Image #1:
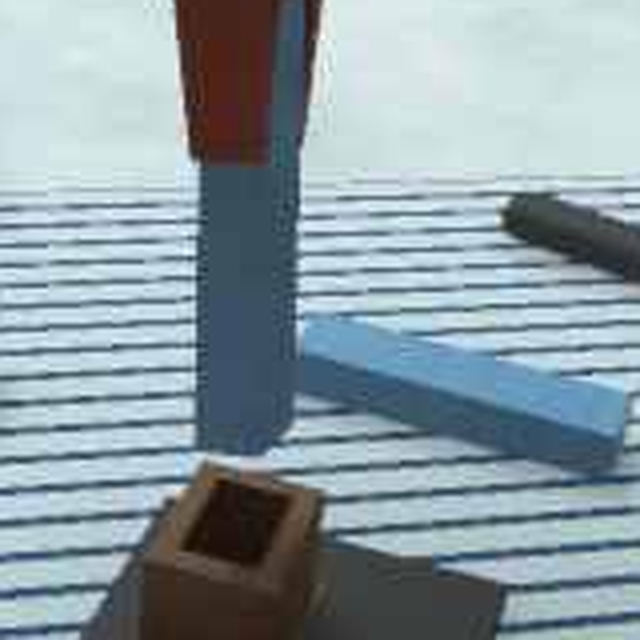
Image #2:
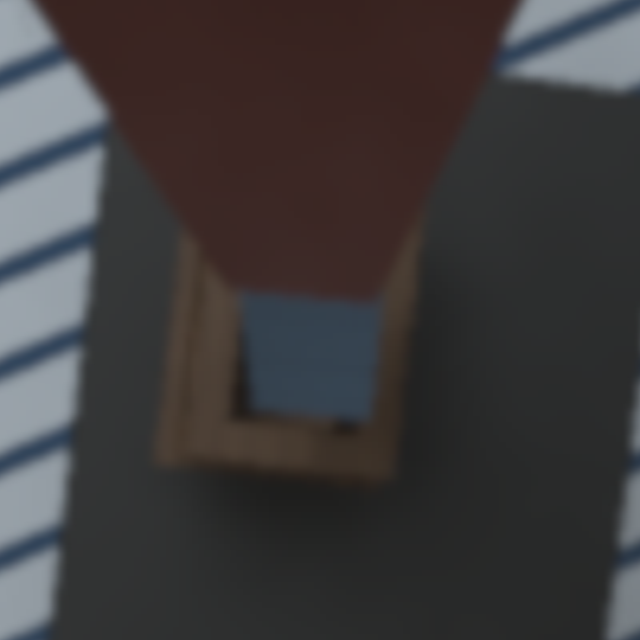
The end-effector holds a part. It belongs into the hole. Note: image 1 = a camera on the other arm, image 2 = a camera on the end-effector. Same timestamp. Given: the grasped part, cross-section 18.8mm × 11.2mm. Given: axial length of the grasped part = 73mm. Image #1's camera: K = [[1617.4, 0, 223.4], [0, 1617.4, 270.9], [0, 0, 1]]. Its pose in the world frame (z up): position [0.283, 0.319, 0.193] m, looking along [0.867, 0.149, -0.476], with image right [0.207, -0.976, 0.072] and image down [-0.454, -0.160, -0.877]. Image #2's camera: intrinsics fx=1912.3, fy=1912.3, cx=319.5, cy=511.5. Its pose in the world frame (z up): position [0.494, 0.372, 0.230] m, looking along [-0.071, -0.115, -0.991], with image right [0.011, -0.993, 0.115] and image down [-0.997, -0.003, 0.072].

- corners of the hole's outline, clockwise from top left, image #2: (251, 217), (382, 234), (357, 436), (227, 421)

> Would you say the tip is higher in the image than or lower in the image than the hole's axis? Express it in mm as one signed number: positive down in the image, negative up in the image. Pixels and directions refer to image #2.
0
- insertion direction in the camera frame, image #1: [-0.07, 0.88, 0.48]

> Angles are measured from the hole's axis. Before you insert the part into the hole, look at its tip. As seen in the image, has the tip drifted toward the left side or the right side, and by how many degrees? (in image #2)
The right side, 6 degrees

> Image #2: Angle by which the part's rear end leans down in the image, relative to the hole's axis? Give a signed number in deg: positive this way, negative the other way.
-16
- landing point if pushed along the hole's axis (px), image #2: (304, 327)
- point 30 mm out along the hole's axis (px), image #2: (340, 320)
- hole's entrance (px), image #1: (238, 522)
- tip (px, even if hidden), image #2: (322, 323)
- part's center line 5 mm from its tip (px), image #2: (322, 307)
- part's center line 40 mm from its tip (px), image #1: (249, 196)
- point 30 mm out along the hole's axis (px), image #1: (252, 370)
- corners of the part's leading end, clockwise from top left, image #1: (199, 452), (232, 422), (288, 428), (259, 458)
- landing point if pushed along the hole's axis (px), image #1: (237, 522)
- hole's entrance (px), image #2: (304, 327)
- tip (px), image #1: (245, 440)
